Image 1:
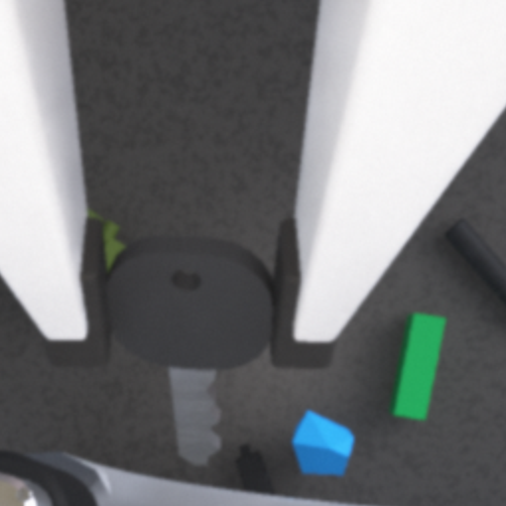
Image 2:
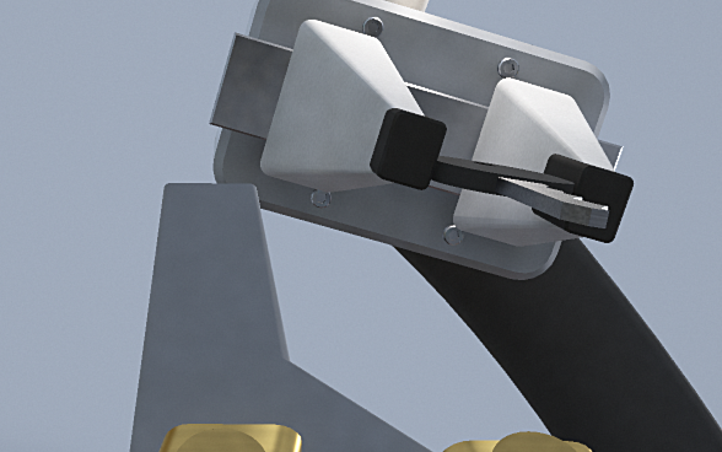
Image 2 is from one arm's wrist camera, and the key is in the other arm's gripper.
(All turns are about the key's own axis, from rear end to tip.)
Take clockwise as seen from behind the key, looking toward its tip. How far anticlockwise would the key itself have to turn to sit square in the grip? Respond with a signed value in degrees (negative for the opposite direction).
7
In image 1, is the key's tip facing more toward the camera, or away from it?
away
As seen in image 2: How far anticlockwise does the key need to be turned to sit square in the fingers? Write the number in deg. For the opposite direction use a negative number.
-7
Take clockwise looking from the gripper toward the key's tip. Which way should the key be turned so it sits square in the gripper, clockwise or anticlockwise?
anticlockwise
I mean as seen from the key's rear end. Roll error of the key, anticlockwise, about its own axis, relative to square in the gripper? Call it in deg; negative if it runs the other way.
-7
